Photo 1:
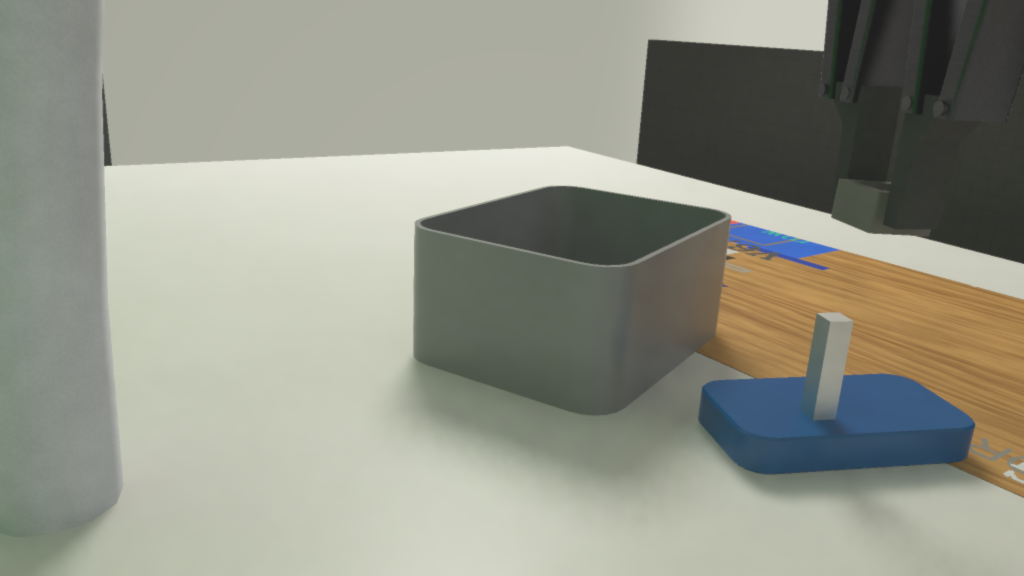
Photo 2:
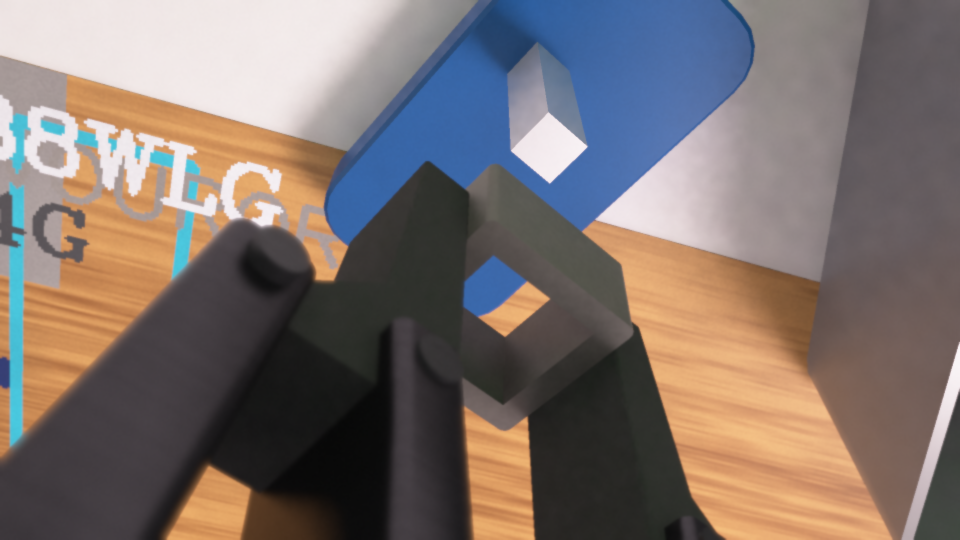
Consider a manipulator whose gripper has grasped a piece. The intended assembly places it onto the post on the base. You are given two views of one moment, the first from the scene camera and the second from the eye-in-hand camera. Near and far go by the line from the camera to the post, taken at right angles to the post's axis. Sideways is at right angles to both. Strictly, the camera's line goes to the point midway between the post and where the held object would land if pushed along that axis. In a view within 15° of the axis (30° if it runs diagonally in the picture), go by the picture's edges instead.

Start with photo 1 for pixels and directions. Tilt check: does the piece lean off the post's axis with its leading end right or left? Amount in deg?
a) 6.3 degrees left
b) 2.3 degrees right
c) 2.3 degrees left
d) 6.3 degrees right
c

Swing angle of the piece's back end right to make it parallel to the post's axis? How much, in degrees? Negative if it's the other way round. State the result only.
-2.3

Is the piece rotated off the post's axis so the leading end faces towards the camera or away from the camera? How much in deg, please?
towards, 1.7 degrees

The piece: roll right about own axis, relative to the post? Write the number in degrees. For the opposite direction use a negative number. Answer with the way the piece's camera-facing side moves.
0.0
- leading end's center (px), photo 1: (878, 226)
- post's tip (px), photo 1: (834, 317)
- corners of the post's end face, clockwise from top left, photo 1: (816, 312), (839, 312), (853, 321), (830, 321)
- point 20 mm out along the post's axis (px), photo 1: (844, 264)
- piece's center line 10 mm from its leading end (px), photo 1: (885, 198)
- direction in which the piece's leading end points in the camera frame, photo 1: [-0.10, 0.95, 0.30]
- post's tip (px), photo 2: (549, 148)
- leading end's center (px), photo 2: (501, 270)
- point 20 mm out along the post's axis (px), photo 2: (556, 202)
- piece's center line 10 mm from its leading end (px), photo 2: (499, 314)
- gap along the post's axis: 35 mm
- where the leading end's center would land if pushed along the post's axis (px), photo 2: (499, 161)
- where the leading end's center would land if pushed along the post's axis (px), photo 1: (860, 321)

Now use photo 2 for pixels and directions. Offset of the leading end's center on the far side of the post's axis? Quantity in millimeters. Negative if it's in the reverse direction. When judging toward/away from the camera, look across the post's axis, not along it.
2
